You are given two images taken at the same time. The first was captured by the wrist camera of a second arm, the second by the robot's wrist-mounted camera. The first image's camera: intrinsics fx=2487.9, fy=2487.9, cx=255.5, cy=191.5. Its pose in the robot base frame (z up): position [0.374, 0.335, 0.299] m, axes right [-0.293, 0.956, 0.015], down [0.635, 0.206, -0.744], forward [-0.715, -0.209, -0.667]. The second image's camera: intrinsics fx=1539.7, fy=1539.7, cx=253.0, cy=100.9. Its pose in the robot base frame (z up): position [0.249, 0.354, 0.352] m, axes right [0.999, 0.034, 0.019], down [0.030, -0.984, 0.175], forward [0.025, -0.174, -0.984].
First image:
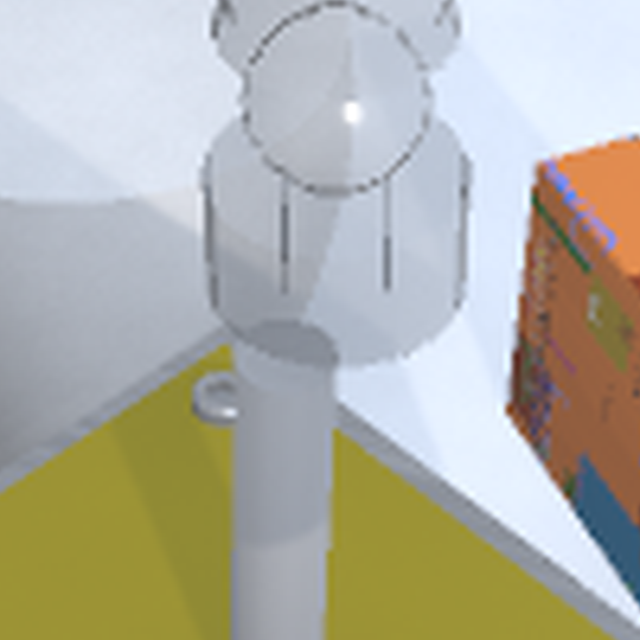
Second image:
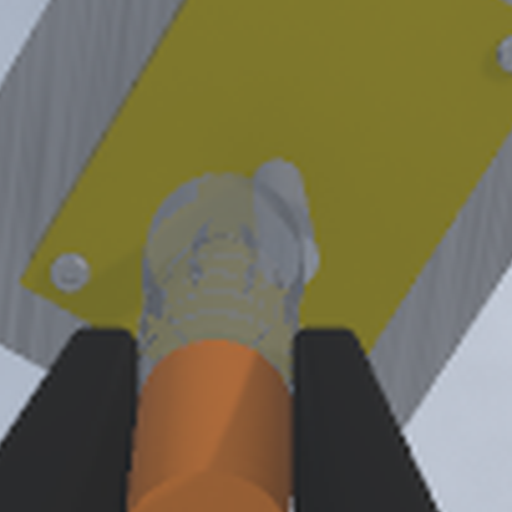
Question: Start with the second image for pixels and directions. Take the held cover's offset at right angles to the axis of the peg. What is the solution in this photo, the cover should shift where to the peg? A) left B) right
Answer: B
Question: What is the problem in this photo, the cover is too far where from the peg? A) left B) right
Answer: A
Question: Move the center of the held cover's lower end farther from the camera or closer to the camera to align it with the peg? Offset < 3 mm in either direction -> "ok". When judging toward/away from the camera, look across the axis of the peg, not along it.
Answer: ok
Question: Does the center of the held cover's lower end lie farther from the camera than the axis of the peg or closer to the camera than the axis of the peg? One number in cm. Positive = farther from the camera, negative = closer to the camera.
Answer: -0.22
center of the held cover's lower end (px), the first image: [336, 281]
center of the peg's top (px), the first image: [286, 355]
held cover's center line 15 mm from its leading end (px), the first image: [336, 115]
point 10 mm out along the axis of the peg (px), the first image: [289, 249]
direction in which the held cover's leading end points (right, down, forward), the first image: [0.02, 0.76, 0.65]
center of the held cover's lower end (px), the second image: [224, 247]
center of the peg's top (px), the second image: [288, 259]
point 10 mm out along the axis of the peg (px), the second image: [292, 284]
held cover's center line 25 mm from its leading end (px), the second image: [220, 323]
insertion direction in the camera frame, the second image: [-0.02, -0.18, 0.98]
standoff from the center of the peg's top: 0.06 cm
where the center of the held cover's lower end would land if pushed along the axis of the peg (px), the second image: [224, 246]
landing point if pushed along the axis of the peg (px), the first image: [335, 287]
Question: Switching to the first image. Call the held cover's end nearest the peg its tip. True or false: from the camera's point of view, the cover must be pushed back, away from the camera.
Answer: False
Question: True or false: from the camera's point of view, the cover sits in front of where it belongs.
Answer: False
